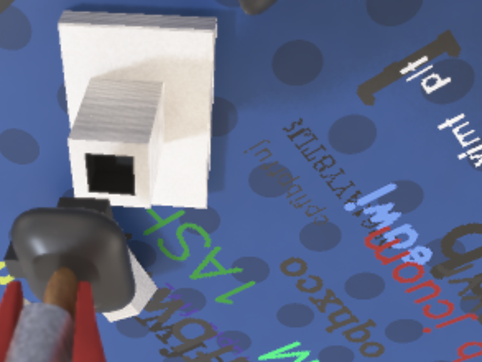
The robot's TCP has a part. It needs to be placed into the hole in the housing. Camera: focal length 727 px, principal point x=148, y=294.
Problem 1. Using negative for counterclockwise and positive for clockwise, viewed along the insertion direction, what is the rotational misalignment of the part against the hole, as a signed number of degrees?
-5°
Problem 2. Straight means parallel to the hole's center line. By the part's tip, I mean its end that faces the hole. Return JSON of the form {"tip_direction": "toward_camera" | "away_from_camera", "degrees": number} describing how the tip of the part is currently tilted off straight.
{"tip_direction": "toward_camera", "degrees": 5}
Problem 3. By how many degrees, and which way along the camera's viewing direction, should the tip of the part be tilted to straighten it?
5° away from the camera
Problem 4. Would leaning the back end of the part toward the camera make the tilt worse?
No
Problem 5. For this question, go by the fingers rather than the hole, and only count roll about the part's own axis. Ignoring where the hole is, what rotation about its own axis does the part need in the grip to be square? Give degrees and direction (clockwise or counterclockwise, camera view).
9° clockwise
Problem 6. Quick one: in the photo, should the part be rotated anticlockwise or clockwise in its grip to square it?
It should be rotated clockwise in its grip.
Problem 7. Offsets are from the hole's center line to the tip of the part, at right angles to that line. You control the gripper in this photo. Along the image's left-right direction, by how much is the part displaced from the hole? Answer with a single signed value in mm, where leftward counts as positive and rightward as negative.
+1.8 mm
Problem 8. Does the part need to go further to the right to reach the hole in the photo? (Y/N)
Y
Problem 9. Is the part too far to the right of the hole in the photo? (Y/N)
N
